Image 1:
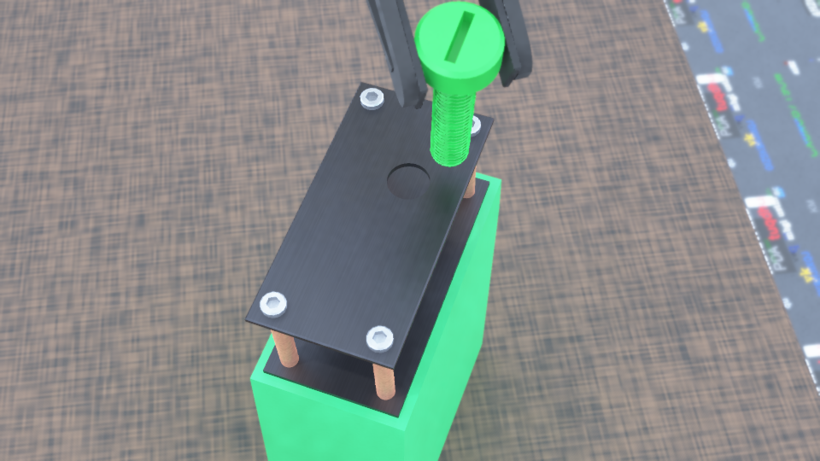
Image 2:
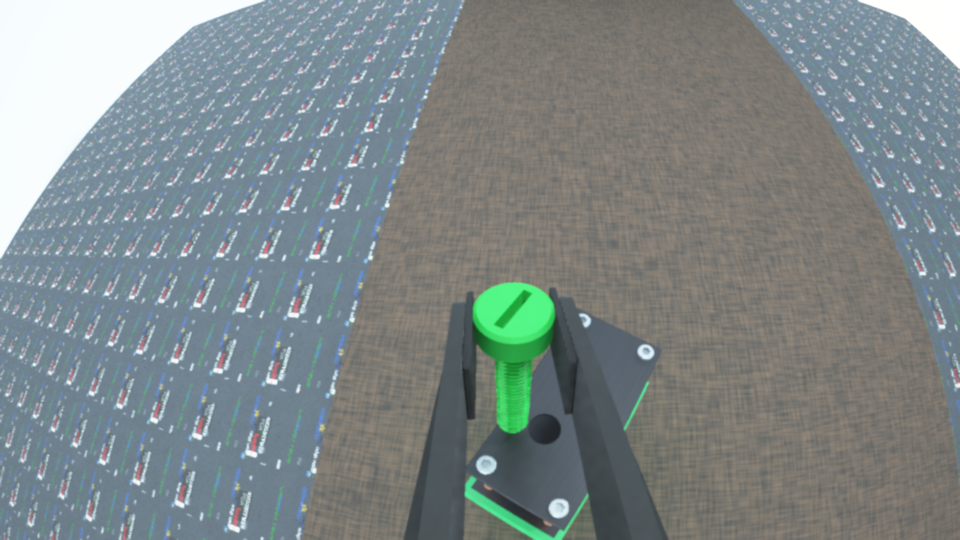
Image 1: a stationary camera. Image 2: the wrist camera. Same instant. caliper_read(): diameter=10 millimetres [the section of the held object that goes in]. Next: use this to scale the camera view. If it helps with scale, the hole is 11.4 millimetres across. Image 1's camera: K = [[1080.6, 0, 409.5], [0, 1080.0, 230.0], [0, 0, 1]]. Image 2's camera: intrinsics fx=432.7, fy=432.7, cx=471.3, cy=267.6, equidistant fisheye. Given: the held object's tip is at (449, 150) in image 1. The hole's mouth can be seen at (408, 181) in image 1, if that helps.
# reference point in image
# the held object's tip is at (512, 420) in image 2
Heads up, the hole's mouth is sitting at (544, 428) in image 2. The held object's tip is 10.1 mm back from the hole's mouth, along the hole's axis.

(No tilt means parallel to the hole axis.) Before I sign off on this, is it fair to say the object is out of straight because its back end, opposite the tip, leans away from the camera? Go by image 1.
No
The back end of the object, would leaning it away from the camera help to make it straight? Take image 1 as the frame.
Yes
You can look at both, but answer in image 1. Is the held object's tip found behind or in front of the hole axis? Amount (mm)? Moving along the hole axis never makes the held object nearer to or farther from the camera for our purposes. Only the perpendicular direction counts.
Behind, 2.5 mm
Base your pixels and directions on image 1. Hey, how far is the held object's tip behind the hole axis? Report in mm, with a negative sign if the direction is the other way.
2.5
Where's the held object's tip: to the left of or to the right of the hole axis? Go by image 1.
Right
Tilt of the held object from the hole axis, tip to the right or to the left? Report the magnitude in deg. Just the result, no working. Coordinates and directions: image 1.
Left, 2 degrees
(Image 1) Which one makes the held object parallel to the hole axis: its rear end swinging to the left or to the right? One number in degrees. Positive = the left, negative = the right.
2
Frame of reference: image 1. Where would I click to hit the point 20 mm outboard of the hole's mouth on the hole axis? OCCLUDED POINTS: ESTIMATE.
(406, 136)
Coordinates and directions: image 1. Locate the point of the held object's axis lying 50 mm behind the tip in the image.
(459, 44)
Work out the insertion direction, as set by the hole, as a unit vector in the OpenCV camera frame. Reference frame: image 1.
[0.03, 0.51, 0.86]
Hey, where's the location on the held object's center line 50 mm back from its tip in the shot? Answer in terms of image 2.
(513, 316)
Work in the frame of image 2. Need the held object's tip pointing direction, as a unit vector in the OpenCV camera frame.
[0.07, 0.75, 0.66]
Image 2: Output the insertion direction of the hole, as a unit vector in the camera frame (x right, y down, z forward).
[0.08, 0.64, 0.77]
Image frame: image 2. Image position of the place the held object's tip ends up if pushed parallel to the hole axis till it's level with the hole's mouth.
(512, 429)
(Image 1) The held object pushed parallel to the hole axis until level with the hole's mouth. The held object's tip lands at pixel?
(449, 172)
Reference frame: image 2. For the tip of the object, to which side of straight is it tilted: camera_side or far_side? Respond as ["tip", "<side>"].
["tip", "camera_side"]
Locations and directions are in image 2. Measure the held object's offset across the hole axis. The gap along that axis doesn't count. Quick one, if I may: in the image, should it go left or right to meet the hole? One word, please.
right
